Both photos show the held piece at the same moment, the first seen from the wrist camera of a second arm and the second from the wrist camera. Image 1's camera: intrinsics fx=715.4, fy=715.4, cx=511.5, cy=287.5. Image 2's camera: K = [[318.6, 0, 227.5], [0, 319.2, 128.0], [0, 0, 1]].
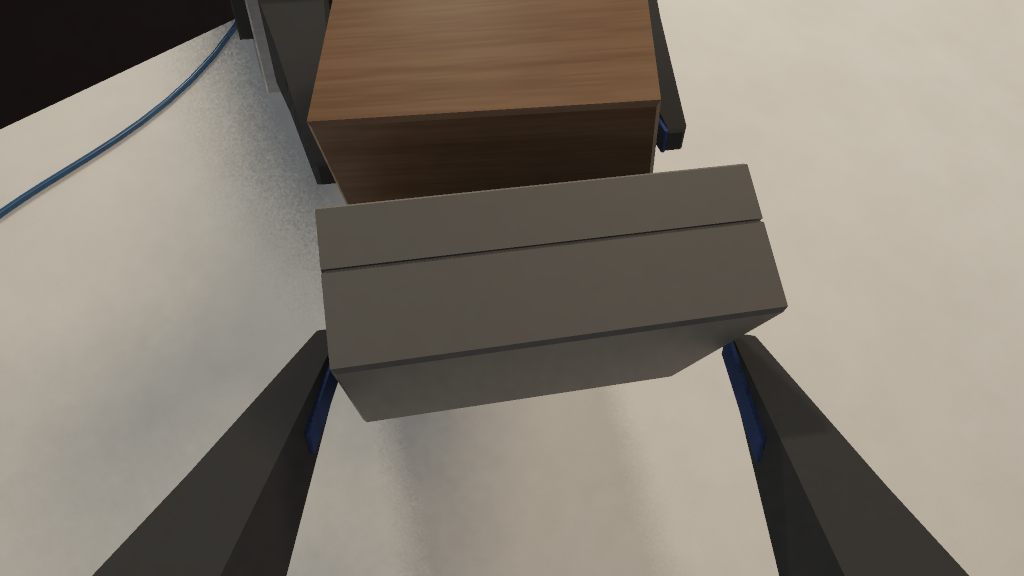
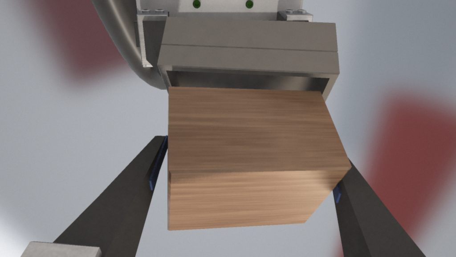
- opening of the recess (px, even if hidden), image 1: (519, 246)
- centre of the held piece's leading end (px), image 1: (495, 198)
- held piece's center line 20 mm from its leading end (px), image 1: (497, 119)
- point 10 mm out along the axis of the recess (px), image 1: (510, 196)
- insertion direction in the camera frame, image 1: [0.16, 0.95, -0.28]
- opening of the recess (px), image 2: (245, 105)
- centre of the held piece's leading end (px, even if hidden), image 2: (237, 125)
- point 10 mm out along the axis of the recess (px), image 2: (244, 126)
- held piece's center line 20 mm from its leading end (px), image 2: (244, 166)
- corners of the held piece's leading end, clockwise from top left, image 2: (170, 86), (317, 91), (285, 153), (169, 154)
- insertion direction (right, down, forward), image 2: [0.08, -0.90, 0.42]
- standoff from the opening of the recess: 10 mm
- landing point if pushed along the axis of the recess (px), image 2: (238, 104)
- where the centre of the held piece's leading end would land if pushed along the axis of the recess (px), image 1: (504, 248)

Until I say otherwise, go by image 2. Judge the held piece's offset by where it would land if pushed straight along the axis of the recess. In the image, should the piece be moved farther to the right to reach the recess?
Yes

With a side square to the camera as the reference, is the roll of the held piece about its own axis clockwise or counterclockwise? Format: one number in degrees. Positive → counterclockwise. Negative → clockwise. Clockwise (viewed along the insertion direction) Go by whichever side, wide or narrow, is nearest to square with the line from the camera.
-16.4

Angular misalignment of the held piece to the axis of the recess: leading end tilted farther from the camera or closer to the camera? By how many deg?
13.5 deg farther

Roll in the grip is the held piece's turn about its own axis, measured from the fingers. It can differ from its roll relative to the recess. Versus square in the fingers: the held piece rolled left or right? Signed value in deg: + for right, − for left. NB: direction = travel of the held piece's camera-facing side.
9.5

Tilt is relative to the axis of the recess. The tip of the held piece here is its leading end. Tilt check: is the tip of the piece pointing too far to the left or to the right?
left

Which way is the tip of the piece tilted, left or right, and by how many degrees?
Left, 11.0 degrees

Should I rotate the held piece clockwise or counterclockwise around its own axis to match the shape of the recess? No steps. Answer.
counterclockwise

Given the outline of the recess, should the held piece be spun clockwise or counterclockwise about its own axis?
counterclockwise
